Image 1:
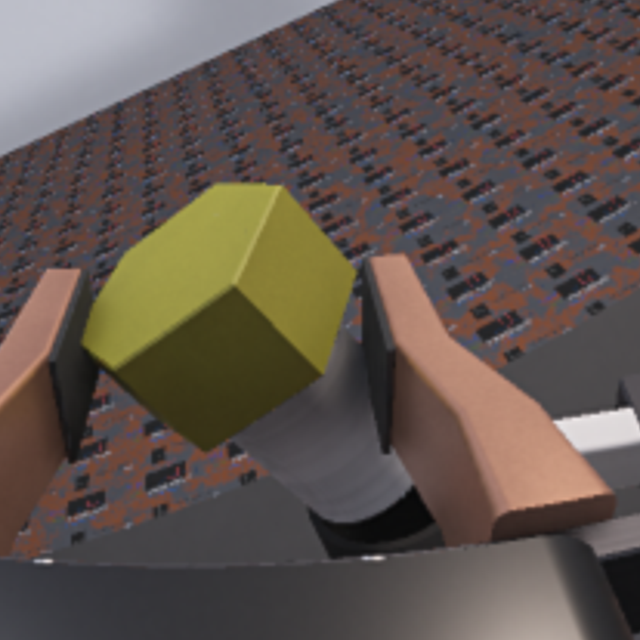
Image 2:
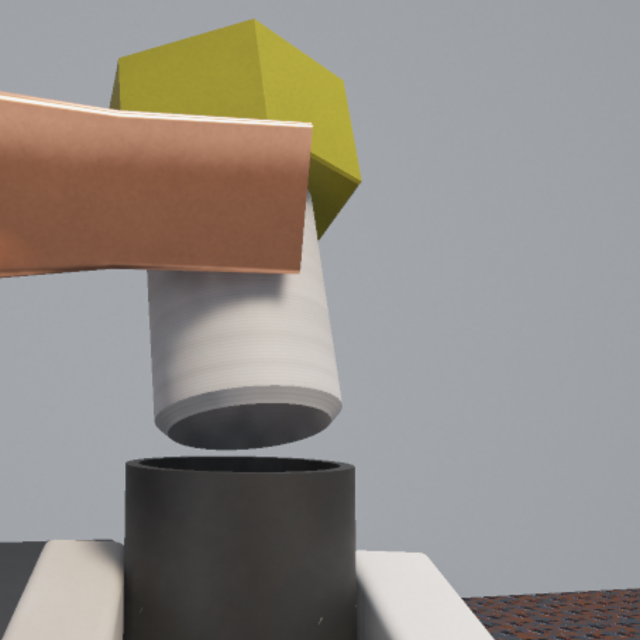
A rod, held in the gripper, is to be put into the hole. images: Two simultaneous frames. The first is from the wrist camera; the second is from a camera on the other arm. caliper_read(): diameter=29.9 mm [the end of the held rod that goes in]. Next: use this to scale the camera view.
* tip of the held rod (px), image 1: (373,465)
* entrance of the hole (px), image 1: (390,485)
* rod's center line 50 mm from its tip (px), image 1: (216,313)
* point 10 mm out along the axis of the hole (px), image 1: (377,453)
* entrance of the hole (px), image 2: (238,463)
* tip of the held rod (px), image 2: (249,428)
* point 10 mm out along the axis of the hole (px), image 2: (238,398)
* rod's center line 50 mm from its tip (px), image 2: (223,166)
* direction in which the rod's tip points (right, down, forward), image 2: [0.06, 0.92, -0.39]
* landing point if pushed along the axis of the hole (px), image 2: (249,462)
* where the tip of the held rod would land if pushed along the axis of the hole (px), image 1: (380,481)
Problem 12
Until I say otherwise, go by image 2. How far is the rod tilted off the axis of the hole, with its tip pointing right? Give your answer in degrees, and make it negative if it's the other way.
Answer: 5
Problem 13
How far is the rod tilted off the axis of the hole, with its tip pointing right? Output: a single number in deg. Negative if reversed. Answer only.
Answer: 5
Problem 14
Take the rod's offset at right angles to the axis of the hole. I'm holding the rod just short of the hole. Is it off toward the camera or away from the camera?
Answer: It's off away from the camera.
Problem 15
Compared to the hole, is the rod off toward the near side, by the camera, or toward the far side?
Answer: Toward the far side, 2.1 mm.
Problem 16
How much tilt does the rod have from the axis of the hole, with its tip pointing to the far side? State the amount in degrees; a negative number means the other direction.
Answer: -18
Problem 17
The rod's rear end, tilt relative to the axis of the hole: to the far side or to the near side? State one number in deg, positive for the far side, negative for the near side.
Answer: 18
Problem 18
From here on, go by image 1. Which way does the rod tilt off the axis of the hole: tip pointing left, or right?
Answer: right
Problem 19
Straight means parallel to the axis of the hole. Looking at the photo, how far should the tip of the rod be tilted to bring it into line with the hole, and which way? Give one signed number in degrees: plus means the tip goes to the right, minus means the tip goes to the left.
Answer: -18°
